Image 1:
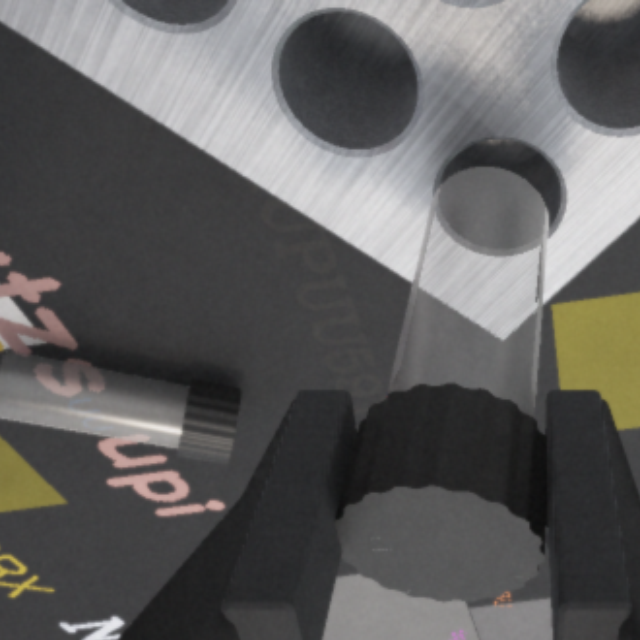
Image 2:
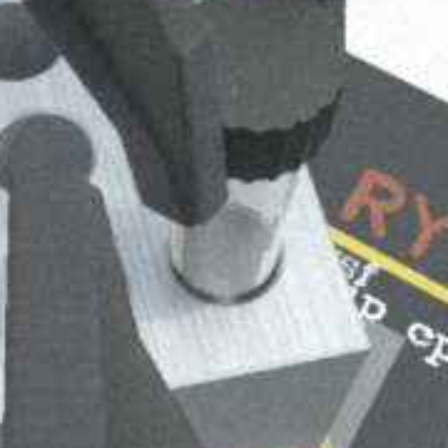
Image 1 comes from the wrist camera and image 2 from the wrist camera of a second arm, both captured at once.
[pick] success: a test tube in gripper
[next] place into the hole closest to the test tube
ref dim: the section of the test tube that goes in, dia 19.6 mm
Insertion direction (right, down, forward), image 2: [0.04, 0.45, 0.89]
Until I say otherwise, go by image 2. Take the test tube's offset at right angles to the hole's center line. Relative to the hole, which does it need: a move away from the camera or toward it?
away
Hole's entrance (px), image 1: (499, 200)
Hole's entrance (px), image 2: (224, 253)
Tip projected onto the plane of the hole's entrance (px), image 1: (490, 201)
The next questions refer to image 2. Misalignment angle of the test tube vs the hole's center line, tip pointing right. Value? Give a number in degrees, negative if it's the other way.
+0.6
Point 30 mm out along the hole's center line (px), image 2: (242, 168)
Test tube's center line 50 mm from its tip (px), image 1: (453, 451)
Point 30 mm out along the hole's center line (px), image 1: (497, 317)
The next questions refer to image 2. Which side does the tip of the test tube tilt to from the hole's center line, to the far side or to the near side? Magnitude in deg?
Far side, 4.4°
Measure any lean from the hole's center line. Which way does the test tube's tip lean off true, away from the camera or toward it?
Away
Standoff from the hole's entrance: 4.5 mm
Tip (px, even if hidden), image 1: (489, 217)
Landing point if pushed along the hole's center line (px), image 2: (220, 260)
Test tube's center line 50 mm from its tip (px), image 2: (248, 109)
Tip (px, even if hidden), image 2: (223, 248)
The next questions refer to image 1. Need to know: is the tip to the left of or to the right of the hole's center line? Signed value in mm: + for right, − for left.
-1.6
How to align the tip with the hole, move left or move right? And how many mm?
Right, 1.6 mm
